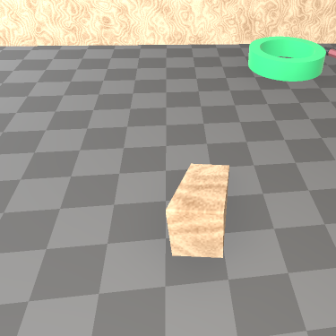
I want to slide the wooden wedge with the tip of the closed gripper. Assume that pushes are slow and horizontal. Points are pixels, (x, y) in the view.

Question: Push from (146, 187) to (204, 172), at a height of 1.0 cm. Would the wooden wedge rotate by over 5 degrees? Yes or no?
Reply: Yes
